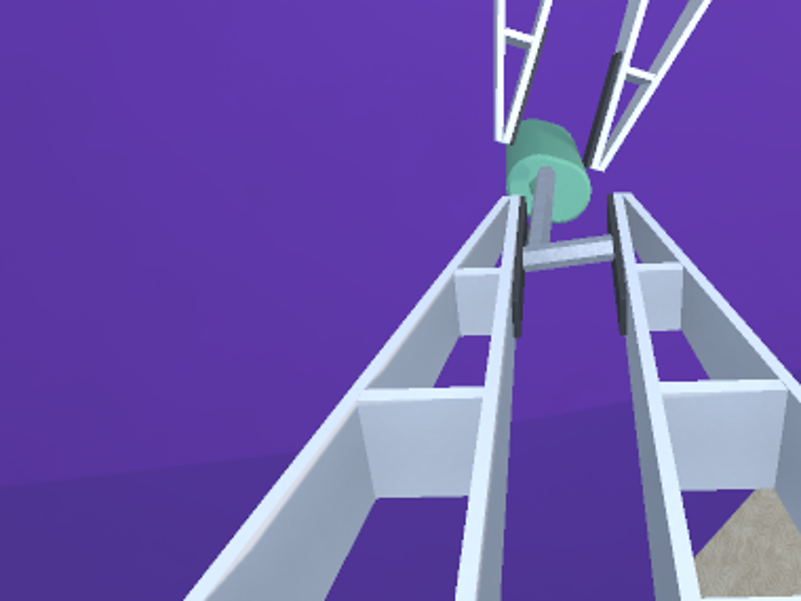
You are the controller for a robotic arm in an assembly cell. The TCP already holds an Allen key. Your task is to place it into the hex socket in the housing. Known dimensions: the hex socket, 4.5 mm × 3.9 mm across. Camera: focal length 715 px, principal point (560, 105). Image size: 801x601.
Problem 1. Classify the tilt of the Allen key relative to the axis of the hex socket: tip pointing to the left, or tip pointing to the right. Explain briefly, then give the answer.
Tip at (546, 173)
30 mm back along its center line: (537, 243)
If it were straight, that would be at (557, 228)
The difference has a component of 22.2 px to the left
At about 6.2 px/mm, that's 22.2 / 6.2 = 3.6 mm
Its rear end leans asin(3.6 / 30) = 7° that way, so its tip points to the right
So: Right
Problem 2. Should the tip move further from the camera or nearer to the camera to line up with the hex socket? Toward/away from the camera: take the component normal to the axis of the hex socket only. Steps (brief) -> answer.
Tip at (546, 173), hex socket at (539, 187)
Gap along the axis ≈ 2.3 mm
Pushed straight in, it lands at (545, 170)
Its miss has a component of 15.7 px nearer to the camera
Scale that way ≈ 4.65 px/mm
Offset = 15.7 / 4.65 = 3.4 mm
So: Further
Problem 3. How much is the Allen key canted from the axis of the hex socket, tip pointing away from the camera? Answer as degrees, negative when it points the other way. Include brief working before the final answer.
Tip at (546, 173)
30 mm back along its center line: (537, 243)
If it were straight, that would be at (557, 228)
The difference has a component of 11.9 px further from the camera
At about 5.82 px/mm, that's 11.9 / 5.82 = 2.0 mm
Its rear end leans asin(2.0 / 30) = 4° that way, so its tip points nearer to the camera
So: -4
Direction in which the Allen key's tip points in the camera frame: [0.03, -0.28, 0.96]
